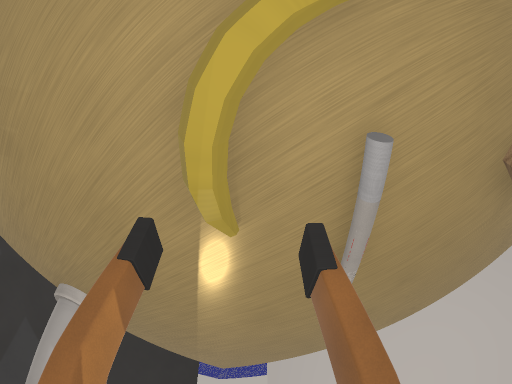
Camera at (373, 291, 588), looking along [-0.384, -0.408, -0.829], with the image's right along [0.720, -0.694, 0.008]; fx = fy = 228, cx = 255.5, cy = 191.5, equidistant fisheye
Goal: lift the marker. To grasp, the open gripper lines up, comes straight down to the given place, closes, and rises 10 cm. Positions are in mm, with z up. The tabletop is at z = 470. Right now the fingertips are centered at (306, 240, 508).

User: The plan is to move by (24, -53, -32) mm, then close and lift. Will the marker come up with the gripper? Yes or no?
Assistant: No
